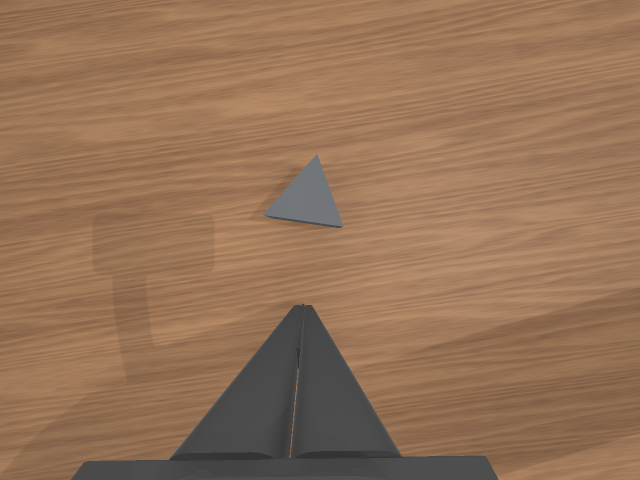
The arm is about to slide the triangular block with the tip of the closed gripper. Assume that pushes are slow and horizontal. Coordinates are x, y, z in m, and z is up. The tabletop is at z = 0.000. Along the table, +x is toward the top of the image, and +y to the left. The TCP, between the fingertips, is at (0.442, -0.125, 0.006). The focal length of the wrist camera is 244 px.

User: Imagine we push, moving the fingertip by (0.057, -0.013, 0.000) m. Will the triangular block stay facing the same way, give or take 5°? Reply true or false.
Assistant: false
